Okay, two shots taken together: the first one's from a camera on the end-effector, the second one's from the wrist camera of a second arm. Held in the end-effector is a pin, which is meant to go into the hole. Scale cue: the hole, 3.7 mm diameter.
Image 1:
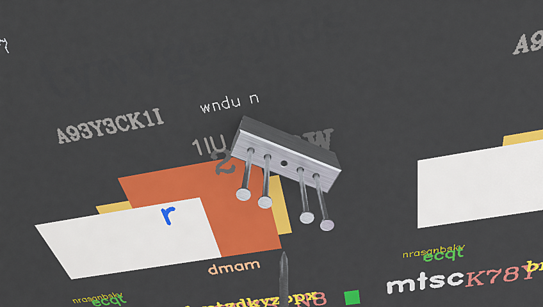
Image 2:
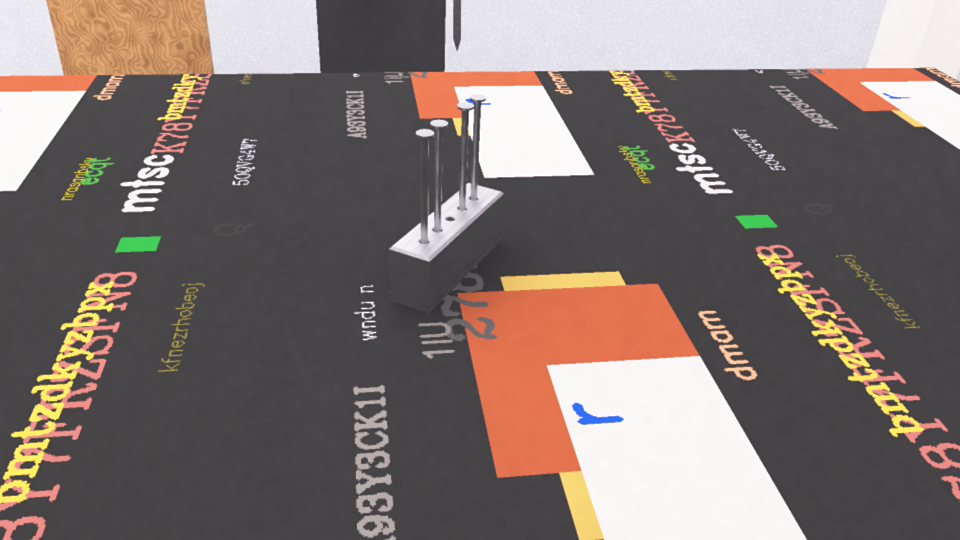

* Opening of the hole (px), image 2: [450, 218]
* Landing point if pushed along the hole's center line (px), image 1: [281, 165]
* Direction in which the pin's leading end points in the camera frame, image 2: [-0.01, 0.83, 0.56]
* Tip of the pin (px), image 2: [457, 50]
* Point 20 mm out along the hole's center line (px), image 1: [284, 182]

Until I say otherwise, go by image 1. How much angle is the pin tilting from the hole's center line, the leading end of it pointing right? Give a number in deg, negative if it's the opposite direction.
1

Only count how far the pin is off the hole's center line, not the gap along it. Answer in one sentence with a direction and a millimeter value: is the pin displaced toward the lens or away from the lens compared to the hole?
It is displaced 1.0 mm away from the lens.

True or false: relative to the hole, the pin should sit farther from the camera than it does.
False
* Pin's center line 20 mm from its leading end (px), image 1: [283, 296]
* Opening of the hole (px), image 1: [284, 163]

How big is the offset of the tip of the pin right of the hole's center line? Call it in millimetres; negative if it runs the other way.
-1.6

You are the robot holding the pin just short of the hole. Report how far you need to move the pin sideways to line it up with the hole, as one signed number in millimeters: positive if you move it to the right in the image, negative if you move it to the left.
+1.6 mm
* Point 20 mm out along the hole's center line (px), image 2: [451, 172]
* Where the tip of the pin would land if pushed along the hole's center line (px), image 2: [452, 220]
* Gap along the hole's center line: 67.7 mm
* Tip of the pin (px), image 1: [283, 251]
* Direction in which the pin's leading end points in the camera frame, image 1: [0.04, -0.42, 0.91]
